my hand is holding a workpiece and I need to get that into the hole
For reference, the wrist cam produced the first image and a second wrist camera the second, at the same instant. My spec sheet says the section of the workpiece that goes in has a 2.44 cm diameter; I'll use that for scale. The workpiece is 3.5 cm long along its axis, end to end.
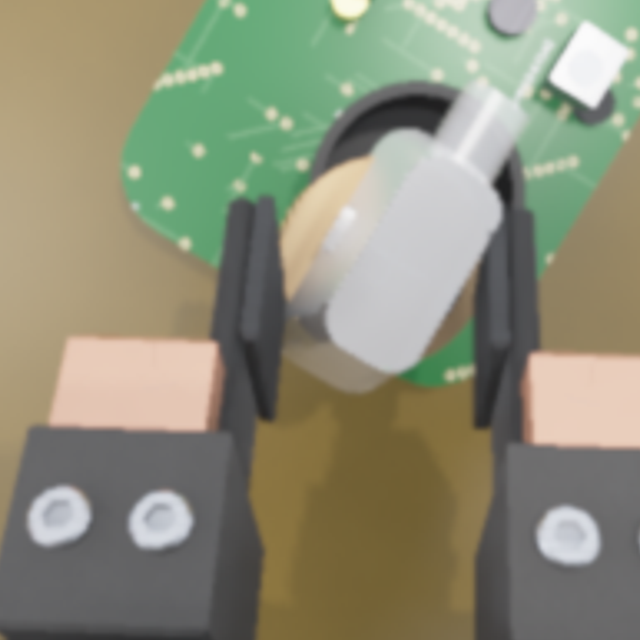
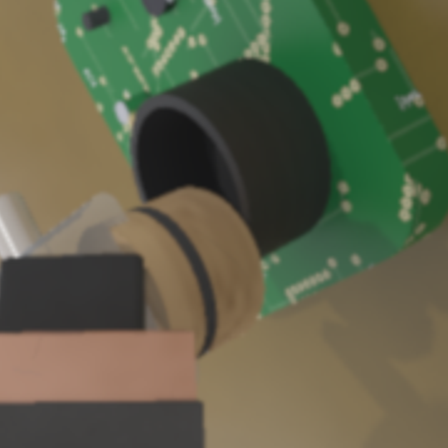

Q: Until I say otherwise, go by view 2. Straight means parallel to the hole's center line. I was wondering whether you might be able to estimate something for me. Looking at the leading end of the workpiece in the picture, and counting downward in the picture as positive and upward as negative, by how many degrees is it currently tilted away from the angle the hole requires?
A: +3.5°

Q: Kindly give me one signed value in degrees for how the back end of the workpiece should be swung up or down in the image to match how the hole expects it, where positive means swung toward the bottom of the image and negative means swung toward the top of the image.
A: +3.5°

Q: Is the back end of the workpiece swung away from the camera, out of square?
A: No

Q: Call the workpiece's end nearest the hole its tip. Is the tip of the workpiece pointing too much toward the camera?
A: No
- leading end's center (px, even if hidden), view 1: [365, 260]
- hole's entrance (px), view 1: [418, 192]
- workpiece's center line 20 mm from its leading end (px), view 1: [389, 263]
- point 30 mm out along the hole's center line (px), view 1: [448, 179]
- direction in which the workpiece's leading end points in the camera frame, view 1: [-0.14, -0.10, 0.98]
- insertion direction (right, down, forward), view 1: [-0.06, -0.11, 0.99]
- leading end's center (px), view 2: [212, 262]
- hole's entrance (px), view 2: [185, 191]
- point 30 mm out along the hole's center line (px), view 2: [19, 275]
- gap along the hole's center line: 1 mm
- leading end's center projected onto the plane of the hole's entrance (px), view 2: [217, 259]
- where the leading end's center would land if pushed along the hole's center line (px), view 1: [364, 260]

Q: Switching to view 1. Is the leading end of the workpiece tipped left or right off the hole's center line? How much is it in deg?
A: 5.0° left

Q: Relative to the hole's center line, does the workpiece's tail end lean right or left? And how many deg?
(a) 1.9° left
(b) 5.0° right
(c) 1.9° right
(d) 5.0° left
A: b
